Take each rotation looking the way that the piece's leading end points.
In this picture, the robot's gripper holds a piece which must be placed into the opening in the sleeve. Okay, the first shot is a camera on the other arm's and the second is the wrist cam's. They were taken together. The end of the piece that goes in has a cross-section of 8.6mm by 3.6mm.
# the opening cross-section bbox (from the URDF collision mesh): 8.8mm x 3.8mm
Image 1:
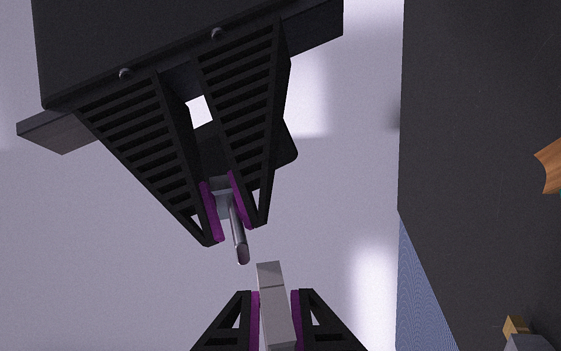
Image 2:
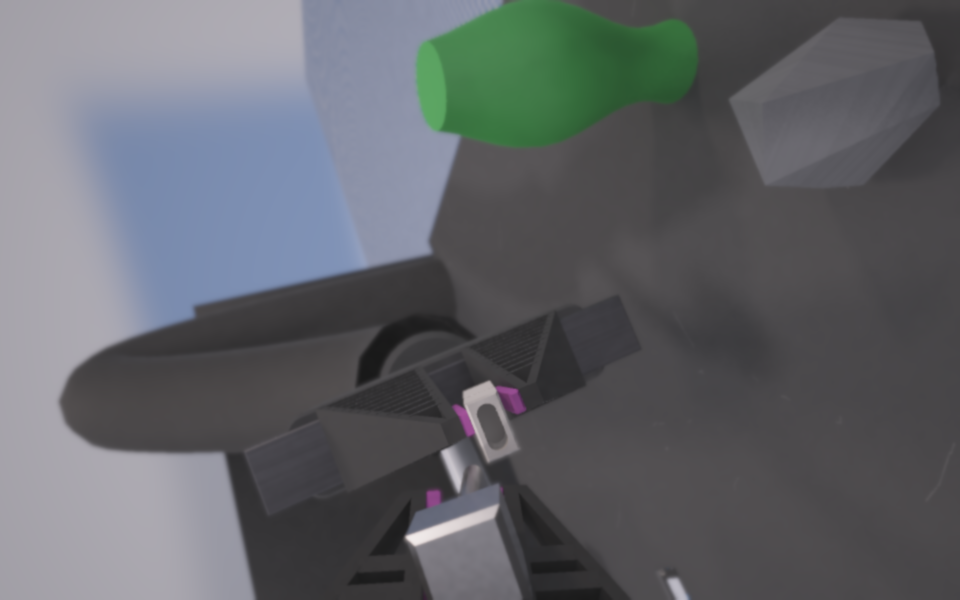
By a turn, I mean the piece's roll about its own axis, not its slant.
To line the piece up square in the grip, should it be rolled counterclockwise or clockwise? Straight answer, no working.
clockwise
